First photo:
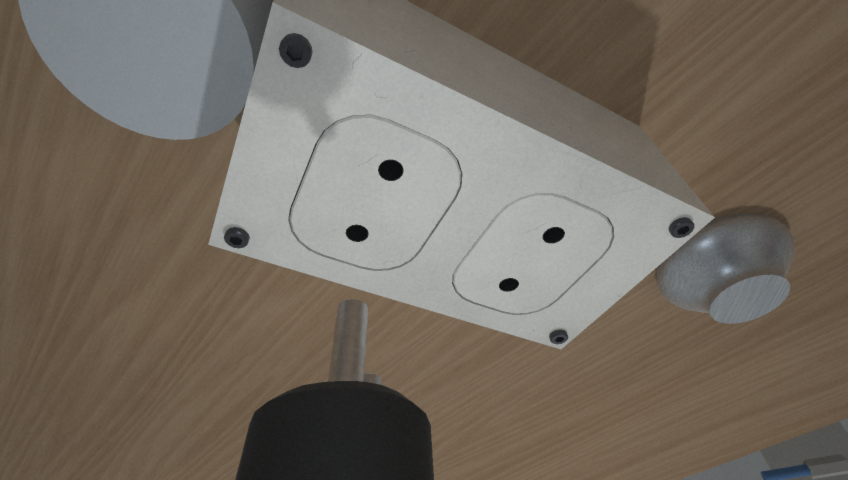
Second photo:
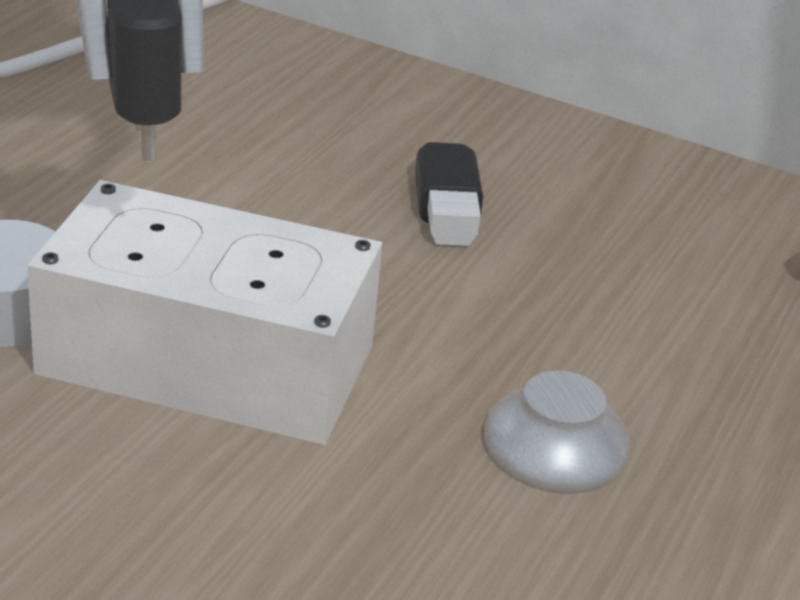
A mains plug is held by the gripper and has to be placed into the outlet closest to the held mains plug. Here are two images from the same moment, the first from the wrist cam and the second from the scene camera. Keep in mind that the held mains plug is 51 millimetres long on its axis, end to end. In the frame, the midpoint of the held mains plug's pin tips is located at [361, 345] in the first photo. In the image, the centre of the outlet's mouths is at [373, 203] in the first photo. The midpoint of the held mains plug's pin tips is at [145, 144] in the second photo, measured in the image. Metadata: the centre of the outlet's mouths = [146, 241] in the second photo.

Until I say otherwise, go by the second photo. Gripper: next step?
Roll the mains plug 29 degrees clockwise, as seen from its rear end. Then guide it straight in.
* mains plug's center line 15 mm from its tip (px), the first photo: [354, 440]
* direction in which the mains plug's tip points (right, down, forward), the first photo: [-0.04, -0.66, 0.75]
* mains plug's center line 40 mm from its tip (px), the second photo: [144, 30]
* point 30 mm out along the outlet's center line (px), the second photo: [145, 164]
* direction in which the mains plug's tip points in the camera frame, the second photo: [-0.09, 0.81, 0.58]
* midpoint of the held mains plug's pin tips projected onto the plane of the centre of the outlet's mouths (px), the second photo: [145, 241]
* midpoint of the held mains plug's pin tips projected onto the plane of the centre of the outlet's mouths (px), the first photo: [372, 202]
